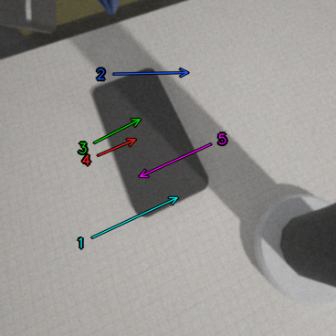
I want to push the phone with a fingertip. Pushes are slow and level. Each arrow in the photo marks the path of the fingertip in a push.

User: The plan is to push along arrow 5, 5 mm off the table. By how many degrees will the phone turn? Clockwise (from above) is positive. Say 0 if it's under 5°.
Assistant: 37
